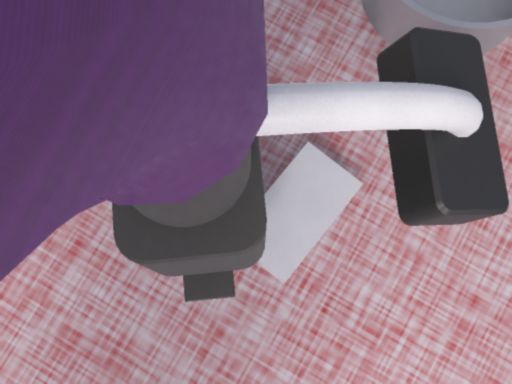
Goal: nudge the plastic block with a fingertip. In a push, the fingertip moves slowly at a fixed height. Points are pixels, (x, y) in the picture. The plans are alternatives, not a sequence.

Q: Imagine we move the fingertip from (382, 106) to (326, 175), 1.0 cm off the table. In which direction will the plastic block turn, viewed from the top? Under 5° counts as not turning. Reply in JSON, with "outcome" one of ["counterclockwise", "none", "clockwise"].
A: {"outcome": "none"}

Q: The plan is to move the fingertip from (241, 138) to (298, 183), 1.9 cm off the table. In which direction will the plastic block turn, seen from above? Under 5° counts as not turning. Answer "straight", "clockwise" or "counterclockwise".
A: clockwise

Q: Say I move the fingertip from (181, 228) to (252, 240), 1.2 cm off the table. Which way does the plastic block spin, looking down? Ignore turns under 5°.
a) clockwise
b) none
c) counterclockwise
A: c

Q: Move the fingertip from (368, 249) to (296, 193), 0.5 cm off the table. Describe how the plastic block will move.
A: It slides, and turns counterclockwise by about 45° (seen from above).

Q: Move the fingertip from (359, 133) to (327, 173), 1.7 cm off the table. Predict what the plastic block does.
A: It slides along with almost no turn.
